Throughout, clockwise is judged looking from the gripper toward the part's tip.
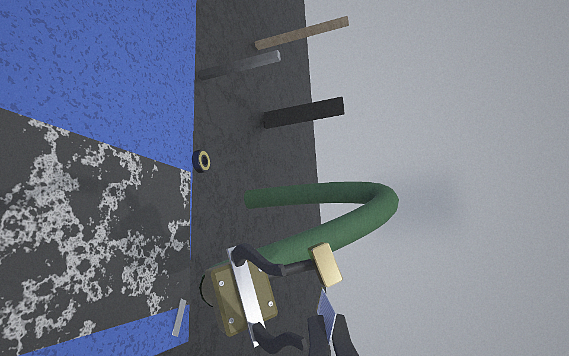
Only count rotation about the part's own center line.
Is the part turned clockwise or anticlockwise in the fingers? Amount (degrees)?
19° clockwise
